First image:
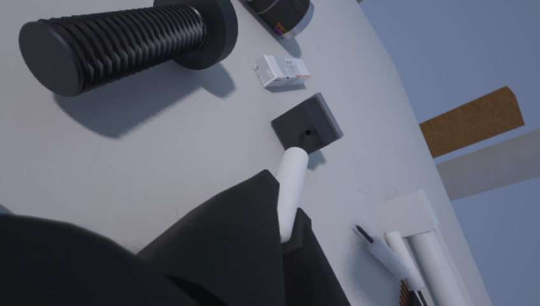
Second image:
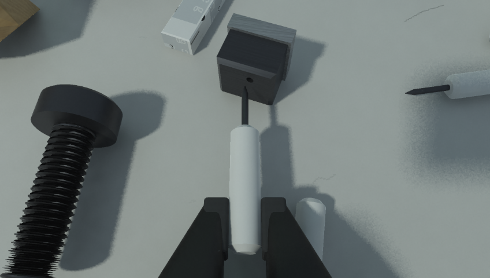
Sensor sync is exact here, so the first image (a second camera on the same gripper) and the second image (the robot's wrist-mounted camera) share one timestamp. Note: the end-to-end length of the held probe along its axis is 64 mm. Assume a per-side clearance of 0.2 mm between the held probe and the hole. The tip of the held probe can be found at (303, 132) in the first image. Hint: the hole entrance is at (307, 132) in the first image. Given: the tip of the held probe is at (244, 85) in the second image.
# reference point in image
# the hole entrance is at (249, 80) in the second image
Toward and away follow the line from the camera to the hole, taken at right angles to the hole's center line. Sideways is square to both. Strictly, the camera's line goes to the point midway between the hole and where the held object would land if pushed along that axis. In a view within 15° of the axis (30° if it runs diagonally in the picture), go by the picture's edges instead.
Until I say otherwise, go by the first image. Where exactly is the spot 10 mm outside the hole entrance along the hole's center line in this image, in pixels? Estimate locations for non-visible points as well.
(300, 137)

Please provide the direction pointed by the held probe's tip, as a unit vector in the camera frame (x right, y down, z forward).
[0.25, -0.55, 0.80]

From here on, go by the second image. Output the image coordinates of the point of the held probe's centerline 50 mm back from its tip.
(244, 208)

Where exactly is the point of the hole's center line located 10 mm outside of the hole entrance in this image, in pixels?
(241, 100)

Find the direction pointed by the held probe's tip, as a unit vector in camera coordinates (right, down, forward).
[0.00, -0.89, 0.46]

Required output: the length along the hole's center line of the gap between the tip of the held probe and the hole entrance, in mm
3.0 mm

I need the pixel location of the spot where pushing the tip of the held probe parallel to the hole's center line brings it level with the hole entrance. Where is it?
(247, 80)

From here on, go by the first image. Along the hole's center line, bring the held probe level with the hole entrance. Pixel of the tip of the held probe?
(305, 131)

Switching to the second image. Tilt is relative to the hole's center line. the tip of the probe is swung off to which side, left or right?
left

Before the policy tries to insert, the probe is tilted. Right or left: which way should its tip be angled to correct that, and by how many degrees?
Right, 19.0 degrees

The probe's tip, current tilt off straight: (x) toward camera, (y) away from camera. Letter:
y

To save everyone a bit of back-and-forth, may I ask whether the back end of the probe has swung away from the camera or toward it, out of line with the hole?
Toward

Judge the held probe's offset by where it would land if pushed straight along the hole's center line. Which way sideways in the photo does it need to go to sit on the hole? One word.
right
